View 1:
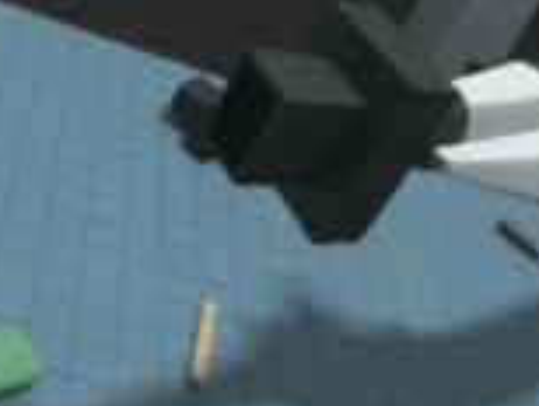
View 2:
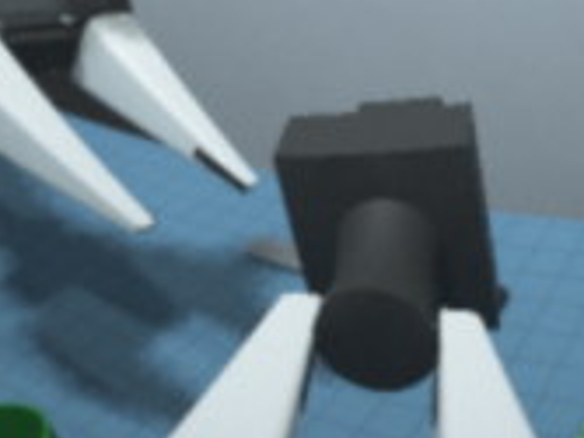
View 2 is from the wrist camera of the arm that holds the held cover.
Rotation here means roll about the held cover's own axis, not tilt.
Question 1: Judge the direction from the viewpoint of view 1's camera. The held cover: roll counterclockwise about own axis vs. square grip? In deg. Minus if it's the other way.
-14

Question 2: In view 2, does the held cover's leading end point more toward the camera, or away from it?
away
